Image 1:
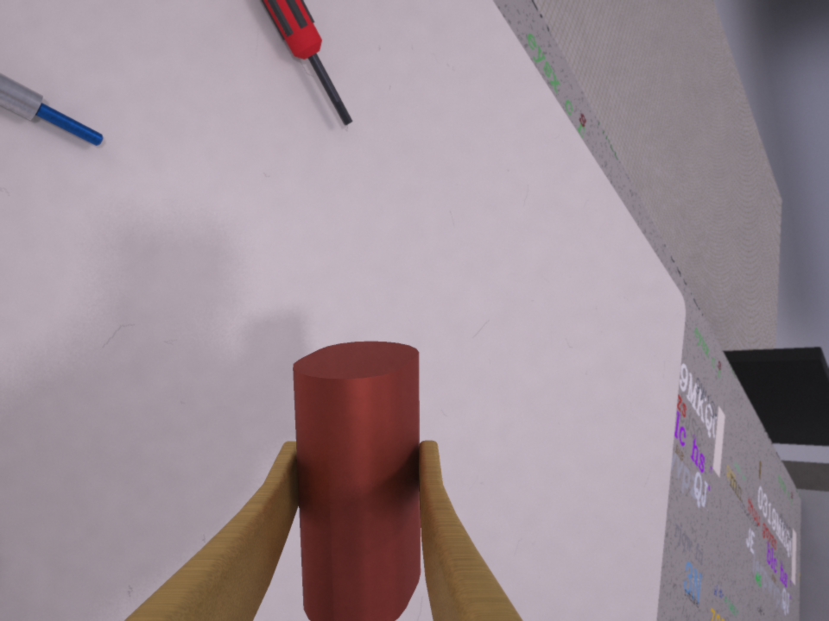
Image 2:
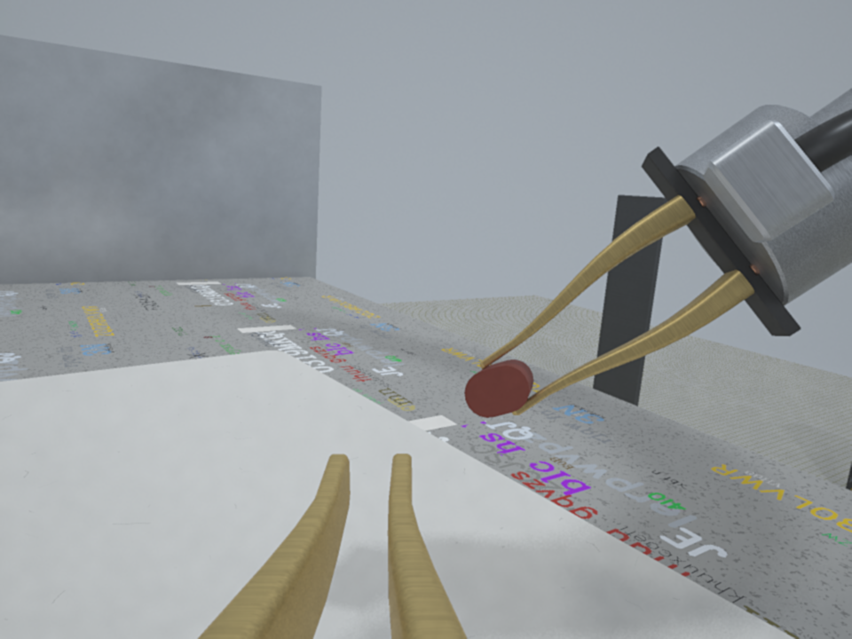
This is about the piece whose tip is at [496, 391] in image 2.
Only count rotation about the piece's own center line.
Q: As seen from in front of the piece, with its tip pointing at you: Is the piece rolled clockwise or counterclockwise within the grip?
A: Clockwise
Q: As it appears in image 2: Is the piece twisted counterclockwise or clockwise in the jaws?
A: Clockwise
